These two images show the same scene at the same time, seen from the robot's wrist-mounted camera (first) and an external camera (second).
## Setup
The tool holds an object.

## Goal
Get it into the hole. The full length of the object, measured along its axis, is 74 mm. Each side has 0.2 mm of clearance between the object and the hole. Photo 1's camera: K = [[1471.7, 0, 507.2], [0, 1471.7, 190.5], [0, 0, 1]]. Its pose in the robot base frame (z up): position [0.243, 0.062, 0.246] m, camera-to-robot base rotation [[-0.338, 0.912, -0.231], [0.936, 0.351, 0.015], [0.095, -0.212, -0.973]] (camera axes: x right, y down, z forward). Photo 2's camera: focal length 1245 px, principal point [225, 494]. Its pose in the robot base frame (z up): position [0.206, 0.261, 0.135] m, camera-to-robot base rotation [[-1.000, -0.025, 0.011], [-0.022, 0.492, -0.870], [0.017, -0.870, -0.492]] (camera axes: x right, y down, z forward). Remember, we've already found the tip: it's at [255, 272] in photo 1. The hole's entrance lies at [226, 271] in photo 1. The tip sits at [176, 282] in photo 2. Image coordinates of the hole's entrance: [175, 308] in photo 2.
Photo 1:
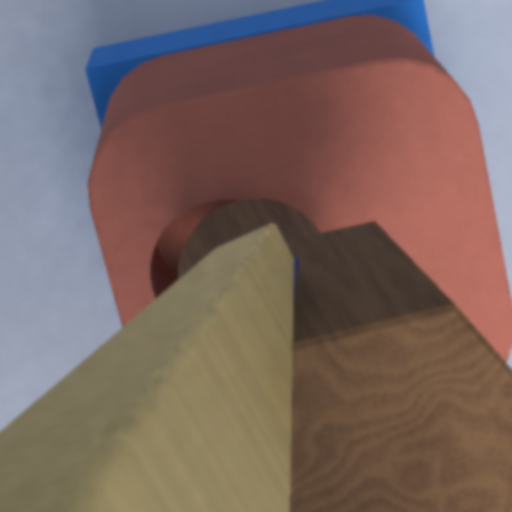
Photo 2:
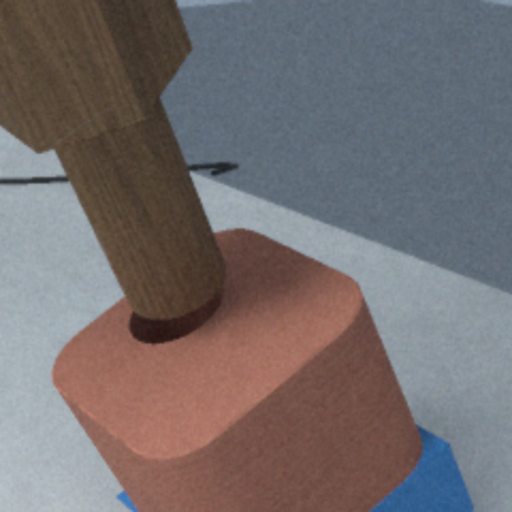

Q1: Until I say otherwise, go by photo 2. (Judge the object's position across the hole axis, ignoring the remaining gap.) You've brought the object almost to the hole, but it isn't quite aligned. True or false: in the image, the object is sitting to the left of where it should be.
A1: False

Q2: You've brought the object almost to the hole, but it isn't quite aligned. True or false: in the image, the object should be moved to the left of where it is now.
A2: True

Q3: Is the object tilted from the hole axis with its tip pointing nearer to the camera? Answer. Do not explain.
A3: No

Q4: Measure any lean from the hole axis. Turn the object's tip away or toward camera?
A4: toward

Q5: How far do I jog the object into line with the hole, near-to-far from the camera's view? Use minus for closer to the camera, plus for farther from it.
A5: +3.3 mm
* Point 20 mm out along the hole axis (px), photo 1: [229, 322]
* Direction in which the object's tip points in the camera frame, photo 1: [-0.30, -0.21, 0.93]
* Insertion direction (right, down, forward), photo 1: [-0.20, -0.26, 0.94]
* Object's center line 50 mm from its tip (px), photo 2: [73, 48]
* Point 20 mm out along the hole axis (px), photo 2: [131, 226]
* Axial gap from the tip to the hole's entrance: 0.71 cm
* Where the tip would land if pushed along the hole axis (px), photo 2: [191, 310]
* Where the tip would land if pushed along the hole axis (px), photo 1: [253, 255]

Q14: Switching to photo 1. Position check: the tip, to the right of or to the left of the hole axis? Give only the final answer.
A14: Right

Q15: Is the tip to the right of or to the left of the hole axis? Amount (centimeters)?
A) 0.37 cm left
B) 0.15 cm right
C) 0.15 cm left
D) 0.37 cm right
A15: D
